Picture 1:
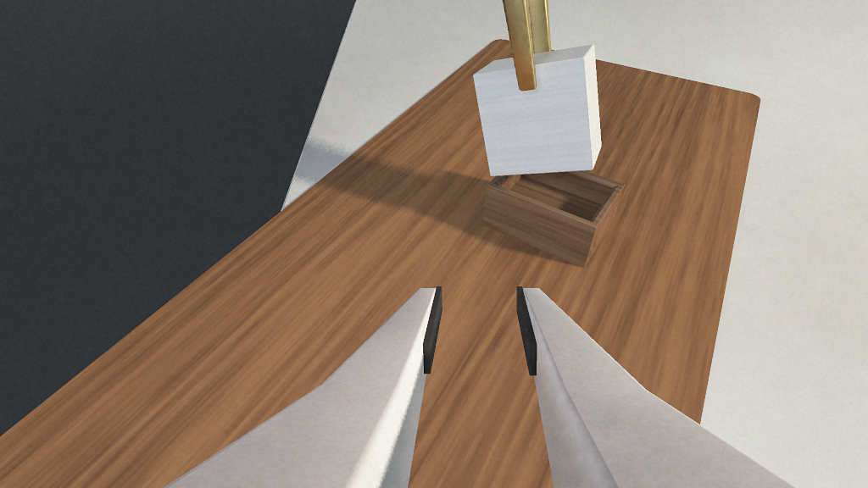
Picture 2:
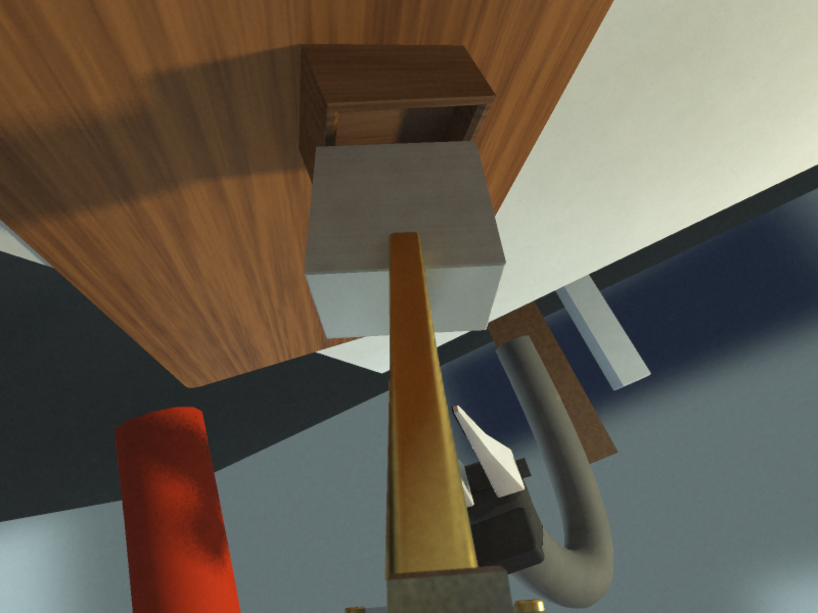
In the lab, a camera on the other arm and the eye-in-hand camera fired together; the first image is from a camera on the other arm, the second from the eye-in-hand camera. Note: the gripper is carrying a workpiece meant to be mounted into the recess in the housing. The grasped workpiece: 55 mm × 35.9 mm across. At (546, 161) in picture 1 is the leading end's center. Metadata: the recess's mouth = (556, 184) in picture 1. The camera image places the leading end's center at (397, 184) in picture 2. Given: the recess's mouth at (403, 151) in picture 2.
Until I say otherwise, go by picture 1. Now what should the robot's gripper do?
Swing the workpiece's back end 17 deg to the right and 12 deg nearer to the camera, pivoting on its leading end. Roll it 13 deg clockwise, as seen from its back end. Move the workpiece 7.8 mm to the right. Then slide it straight in.

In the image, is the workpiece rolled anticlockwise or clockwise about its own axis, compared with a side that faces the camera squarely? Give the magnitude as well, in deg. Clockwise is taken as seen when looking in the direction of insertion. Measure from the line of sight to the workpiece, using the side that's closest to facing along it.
clockwise, 14 deg
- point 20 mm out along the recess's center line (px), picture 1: (562, 154)
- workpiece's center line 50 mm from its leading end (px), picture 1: (535, 70)
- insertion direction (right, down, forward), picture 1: [-0.02, 0.73, 0.68]
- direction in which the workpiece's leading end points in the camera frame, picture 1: [0.21, 0.88, 0.43]
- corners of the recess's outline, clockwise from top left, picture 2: (340, 116), (480, 108), (449, 177), (331, 192)
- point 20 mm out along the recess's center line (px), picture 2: (423, 190)
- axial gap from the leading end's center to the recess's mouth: 13.8 mm
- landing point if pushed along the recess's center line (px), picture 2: (385, 158)
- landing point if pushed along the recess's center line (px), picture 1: (542, 181)
